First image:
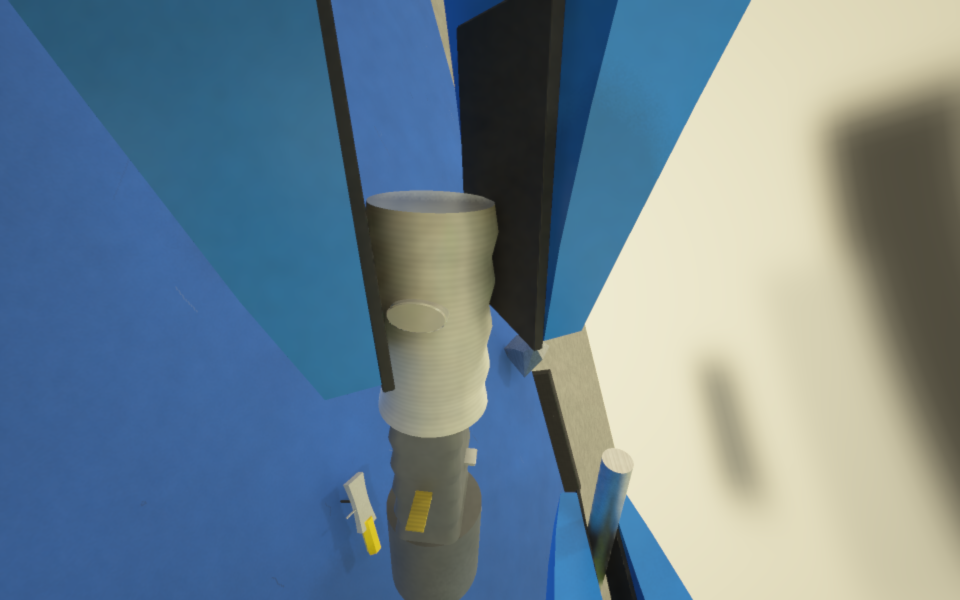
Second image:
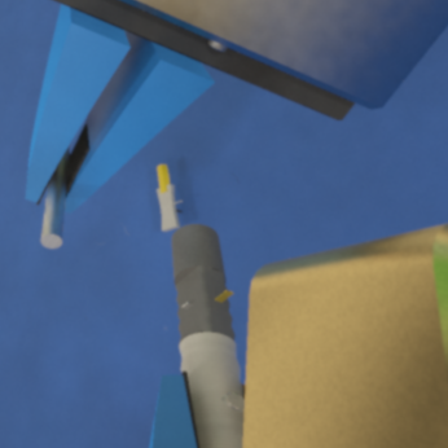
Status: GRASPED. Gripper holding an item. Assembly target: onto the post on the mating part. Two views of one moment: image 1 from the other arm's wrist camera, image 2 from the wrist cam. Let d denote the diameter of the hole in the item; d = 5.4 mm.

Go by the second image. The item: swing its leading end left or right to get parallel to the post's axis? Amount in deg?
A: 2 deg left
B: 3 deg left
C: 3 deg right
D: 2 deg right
B
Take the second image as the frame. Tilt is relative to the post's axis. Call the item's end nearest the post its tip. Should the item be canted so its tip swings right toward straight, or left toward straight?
Left
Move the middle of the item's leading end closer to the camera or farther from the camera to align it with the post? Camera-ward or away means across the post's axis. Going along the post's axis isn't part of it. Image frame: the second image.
Farther
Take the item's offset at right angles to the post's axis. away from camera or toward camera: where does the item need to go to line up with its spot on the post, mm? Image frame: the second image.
away from camera, 2 mm
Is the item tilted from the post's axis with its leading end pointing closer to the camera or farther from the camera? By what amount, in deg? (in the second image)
Closer, 1 deg
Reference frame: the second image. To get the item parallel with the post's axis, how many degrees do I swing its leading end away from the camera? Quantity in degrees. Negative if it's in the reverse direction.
1
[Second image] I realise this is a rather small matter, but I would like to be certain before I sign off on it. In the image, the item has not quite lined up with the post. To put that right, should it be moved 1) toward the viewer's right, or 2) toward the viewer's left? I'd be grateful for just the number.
2
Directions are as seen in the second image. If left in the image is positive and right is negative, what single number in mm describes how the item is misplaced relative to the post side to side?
-33 mm
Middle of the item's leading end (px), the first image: (435, 562)
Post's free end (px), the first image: (617, 460)
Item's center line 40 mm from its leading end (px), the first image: (432, 255)
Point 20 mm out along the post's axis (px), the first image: (640, 363)
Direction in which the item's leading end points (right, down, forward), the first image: [-0.05, 0.91, 0.42]
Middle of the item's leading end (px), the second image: (194, 238)
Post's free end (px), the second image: (51, 241)
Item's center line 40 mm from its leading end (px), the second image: (217, 431)
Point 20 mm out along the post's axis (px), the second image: (43, 317)
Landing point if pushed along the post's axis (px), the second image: (193, 231)
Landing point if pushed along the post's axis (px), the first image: (436, 571)
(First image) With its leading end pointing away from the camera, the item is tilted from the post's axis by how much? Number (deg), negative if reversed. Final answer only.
-3
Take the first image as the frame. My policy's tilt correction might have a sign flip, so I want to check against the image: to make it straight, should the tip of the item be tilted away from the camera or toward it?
The tip should be tilted away from the camera.
